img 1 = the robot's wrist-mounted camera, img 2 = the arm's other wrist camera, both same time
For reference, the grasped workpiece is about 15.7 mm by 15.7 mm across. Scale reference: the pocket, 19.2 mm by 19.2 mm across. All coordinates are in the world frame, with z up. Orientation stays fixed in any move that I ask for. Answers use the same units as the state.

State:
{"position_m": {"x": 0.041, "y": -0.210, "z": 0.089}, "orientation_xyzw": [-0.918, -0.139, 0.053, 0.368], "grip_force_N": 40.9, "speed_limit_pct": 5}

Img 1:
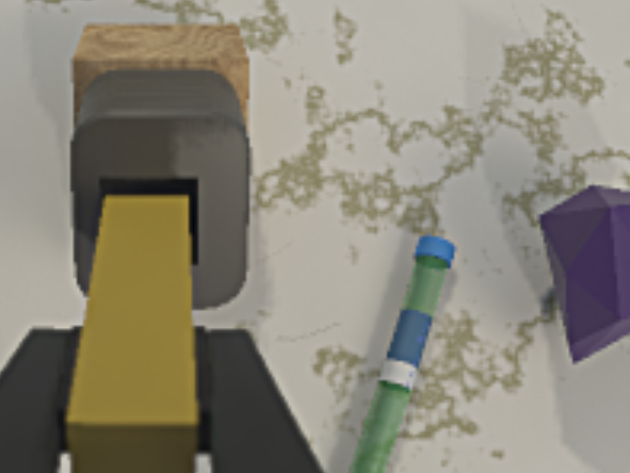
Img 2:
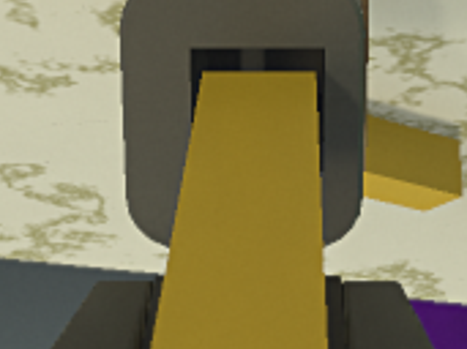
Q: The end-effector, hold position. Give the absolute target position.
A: {"x": 0.041, "y": -0.210, "z": 0.089}

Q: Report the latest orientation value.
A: [-0.918, -0.139, 0.053, 0.368]
